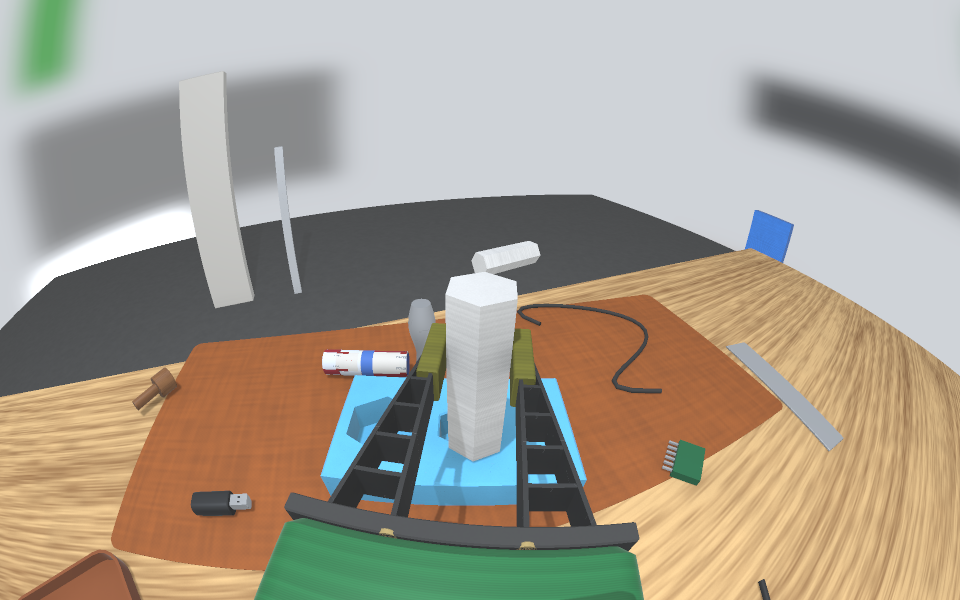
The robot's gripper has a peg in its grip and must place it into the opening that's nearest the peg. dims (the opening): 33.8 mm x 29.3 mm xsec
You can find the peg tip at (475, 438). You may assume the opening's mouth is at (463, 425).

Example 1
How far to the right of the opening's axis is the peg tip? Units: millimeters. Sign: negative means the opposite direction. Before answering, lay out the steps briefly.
Tip at (475, 438), opening at (463, 425)
Gap along the axis ≈ 2.2 mm
Pushed straight in, it lands at (475, 441)
Its miss has a component of 11.7 px to the right
Scale that way ≈ 1.68 px/mm
Offset = 11.7 / 1.68 = 7.0 mm
=> 7.0

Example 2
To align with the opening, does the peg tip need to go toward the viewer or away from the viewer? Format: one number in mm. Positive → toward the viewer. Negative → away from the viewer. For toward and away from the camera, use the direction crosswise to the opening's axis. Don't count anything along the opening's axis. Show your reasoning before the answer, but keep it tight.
Tip at (475, 438), opening at (463, 425)
Gap along the axis ≈ 2.2 mm
Pushed straight in, it lands at (475, 441)
Its miss has a component of 15.3 px toward the viewer
Scale that way ≈ 1.25 px/mm
Offset = 15.3 / 1.25 = 12.2 mm
=> -12.2

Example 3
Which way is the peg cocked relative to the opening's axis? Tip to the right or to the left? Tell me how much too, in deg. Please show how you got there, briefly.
Tip at (475, 438)
50 mm back along its center line: (478, 374)
If it were straight, that would be at (478, 374)
The difference has a component of 0.0 px to the left
At about 2.05 px/mm, that's 0.0 / 2.05 = 0.0 mm
Its back end leans asin(0.0 / 50) = 0° that way
=> 0°

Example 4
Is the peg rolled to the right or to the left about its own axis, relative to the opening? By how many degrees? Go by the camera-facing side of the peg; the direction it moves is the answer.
6° left

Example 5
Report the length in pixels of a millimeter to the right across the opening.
1.6

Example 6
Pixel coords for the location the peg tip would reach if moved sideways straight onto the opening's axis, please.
(463, 422)

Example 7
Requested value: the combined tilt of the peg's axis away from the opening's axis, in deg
0
